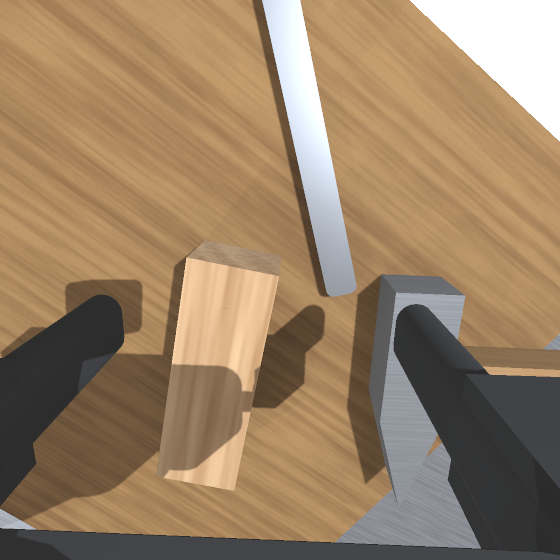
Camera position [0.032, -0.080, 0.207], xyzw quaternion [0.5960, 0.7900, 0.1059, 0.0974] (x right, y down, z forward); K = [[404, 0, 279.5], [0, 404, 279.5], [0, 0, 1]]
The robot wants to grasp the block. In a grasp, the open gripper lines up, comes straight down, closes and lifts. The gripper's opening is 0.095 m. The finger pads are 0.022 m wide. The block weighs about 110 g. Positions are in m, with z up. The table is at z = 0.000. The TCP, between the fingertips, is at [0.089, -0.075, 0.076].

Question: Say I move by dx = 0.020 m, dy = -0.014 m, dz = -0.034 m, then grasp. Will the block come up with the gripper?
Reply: No
